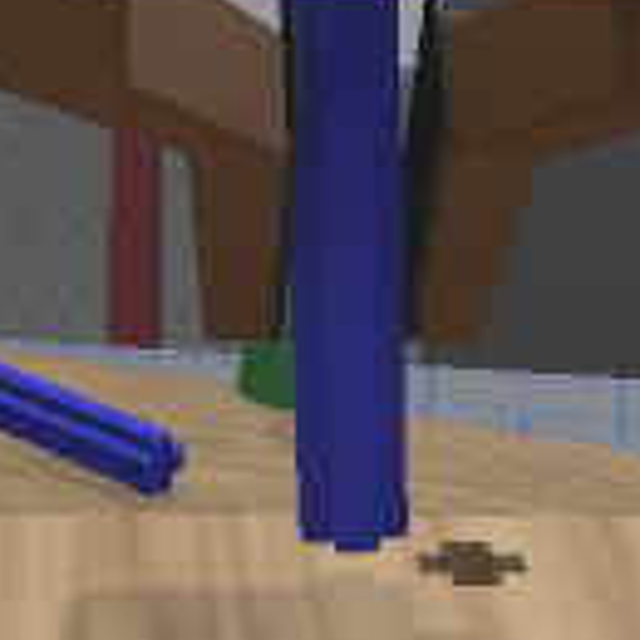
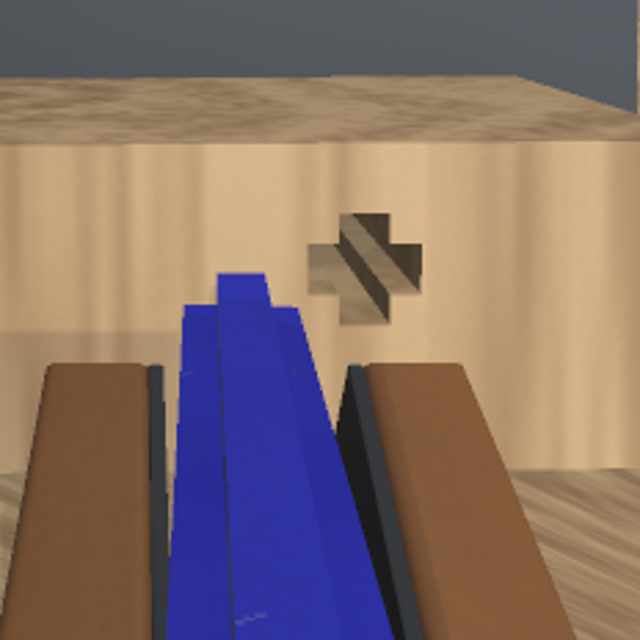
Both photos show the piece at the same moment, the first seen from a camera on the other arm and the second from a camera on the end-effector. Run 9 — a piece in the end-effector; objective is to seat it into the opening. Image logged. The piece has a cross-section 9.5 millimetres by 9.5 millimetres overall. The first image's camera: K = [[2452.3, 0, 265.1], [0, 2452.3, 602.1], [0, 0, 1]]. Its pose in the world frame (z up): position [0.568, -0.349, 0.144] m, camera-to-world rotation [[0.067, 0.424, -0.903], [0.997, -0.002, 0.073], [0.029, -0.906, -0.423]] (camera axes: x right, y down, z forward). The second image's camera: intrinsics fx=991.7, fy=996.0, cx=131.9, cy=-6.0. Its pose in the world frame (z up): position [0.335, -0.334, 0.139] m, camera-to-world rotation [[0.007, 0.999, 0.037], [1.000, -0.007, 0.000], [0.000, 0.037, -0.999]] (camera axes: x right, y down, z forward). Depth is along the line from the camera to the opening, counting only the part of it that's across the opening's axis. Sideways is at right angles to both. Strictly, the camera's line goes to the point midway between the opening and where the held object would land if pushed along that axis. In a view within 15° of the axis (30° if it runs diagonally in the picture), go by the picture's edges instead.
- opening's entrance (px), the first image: [471, 563]
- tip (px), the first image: [353, 534]
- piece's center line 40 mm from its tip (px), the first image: [340, 91]
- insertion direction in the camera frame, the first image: [-0.03, 0.91, 0.42]
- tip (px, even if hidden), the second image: [240, 327]
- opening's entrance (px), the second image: [364, 269]
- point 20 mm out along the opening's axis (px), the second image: [433, 361]
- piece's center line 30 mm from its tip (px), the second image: [262, 528]
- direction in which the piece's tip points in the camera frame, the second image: [0.07, -0.02, 1.00]
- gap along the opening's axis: 4.4 mm
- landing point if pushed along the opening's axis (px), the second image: [234, 309]
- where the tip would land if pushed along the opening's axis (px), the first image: [350, 578]

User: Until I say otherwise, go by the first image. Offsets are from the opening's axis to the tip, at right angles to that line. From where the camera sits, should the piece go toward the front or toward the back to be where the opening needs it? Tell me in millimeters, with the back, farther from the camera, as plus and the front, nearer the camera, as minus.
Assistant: +5.1 mm

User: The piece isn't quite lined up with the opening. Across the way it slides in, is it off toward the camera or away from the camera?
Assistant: toward

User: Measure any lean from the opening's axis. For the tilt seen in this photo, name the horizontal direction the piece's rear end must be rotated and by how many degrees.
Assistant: Right, 4°

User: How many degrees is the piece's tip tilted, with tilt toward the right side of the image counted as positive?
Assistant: 4°

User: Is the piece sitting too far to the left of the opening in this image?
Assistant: Yes

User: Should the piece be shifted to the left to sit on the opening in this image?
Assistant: No
